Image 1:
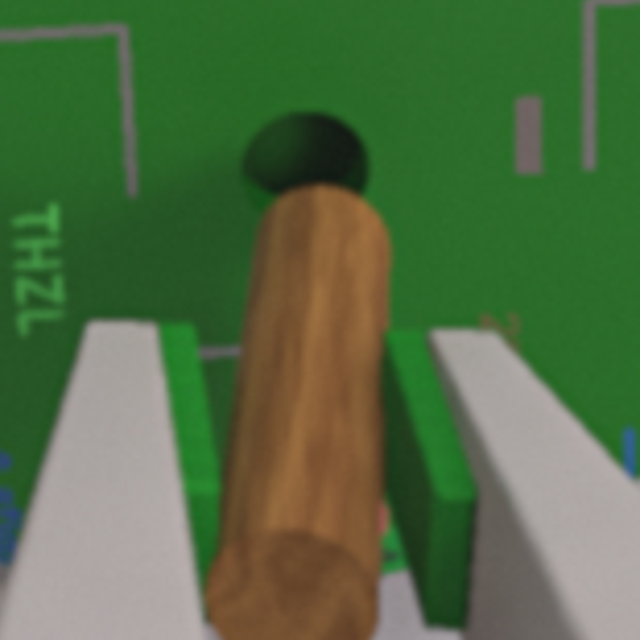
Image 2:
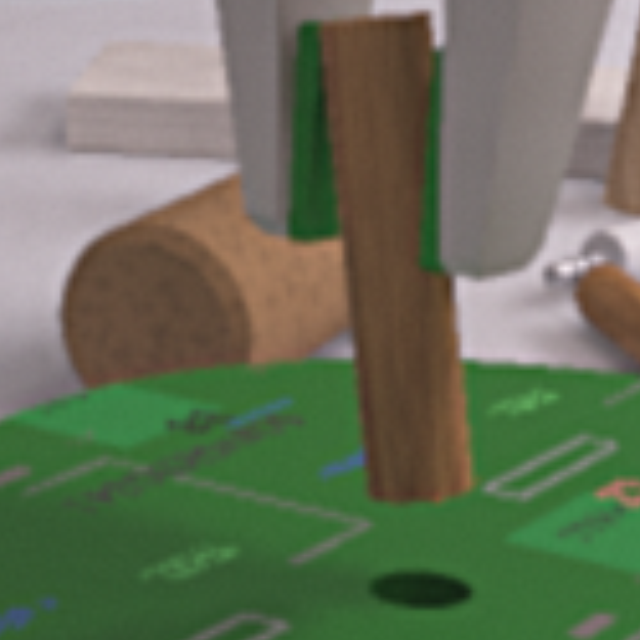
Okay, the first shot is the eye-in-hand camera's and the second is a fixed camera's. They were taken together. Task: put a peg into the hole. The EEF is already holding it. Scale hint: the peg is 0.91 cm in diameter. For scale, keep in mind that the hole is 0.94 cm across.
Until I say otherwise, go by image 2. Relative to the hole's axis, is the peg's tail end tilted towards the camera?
no
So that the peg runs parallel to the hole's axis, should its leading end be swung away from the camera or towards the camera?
away
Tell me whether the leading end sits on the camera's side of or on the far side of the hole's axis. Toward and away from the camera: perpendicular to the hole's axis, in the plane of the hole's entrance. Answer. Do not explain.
camera's side
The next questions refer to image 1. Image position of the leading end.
x=322, y=247
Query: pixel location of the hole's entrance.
x=305, y=170
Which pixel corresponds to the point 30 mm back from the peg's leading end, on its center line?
x=300, y=505
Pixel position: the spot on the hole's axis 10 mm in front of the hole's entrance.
x=323, y=236
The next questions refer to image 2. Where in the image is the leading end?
x=419, y=490
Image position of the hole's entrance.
x=420, y=589
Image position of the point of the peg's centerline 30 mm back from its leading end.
x=386, y=130
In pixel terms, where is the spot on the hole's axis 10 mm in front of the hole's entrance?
x=426, y=481
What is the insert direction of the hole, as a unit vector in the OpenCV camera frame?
[-0.05, 0.89, 0.46]
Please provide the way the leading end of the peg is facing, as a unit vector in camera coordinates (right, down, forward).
[0.09, 0.92, 0.37]
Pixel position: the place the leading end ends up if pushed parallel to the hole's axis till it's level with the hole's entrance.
x=414, y=593
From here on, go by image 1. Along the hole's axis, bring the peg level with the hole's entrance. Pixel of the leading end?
x=305, y=183
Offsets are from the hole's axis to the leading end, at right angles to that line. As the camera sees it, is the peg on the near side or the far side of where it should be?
the far side
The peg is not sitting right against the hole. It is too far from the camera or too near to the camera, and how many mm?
Too far from the camera, by 1 mm.
